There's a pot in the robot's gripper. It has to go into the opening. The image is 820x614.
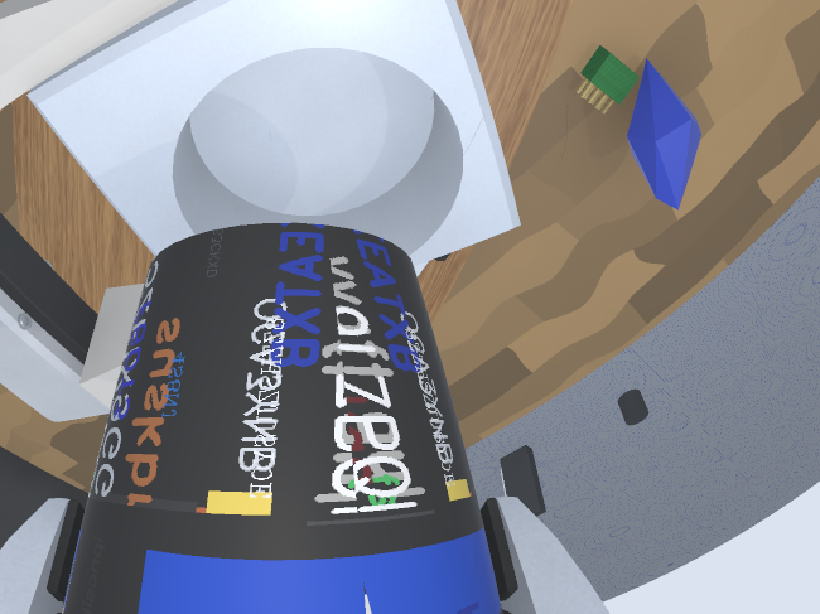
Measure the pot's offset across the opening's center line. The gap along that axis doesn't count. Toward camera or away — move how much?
8.9 mm toward the camera.

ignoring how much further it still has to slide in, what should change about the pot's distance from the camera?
make it closer

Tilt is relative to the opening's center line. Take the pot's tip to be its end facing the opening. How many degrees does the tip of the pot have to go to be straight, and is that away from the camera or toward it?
21°, away from the camera

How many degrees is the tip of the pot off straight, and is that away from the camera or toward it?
21°, toward the camera

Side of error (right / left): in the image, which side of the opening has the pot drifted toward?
Left
